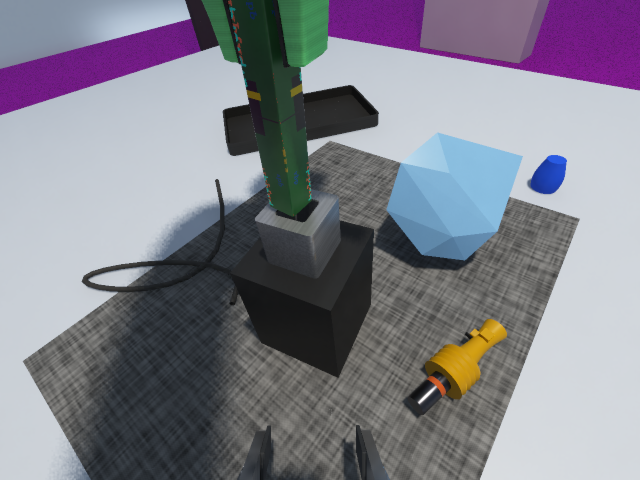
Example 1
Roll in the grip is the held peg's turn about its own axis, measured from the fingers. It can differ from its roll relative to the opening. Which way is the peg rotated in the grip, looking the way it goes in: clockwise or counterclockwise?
clockwise
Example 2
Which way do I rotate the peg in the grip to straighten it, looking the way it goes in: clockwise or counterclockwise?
counterclockwise
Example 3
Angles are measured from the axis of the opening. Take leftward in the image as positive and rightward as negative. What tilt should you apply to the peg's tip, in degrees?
-2°
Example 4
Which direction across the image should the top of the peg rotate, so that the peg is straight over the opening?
Left
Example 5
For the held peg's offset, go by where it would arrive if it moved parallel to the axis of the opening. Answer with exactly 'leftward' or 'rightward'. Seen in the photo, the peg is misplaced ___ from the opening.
leftward
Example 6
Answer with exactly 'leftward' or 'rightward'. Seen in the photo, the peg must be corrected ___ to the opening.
rightward
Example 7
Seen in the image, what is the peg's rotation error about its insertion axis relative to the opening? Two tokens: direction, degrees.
clockwise 9
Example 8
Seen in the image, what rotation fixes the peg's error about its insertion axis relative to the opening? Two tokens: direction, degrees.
anticlockwise 9
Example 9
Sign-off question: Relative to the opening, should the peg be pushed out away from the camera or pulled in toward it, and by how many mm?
In toward the camera, 1.6 mm
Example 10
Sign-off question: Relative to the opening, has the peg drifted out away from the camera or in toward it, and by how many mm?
Out away from the camera, 1.6 mm
